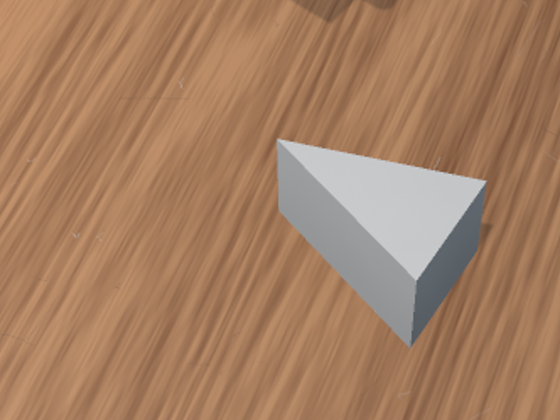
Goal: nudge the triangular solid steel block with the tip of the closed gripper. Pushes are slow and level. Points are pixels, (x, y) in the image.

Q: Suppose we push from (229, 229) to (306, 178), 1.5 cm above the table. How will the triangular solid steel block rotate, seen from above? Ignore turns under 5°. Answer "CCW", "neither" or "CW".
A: CW
